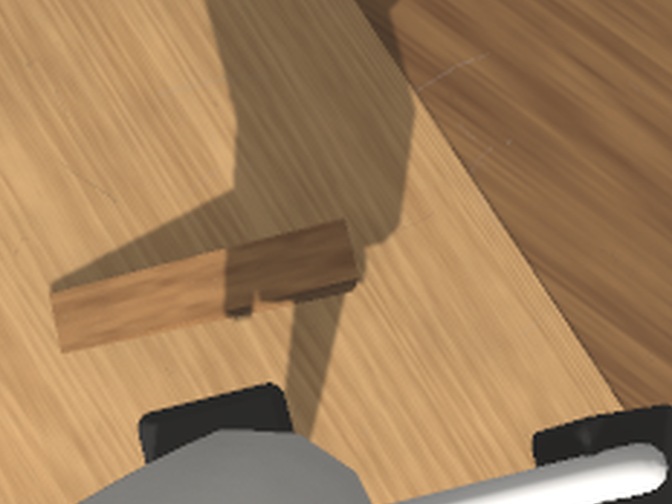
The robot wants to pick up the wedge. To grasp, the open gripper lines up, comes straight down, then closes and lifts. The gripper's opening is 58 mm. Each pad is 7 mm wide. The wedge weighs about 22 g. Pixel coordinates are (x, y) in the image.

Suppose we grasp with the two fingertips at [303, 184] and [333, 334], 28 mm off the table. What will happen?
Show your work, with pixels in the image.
Way in: clear.
Between the pads: nothing. They close 5 mm short of it.
Answer: The fingers miss it, and close on air.
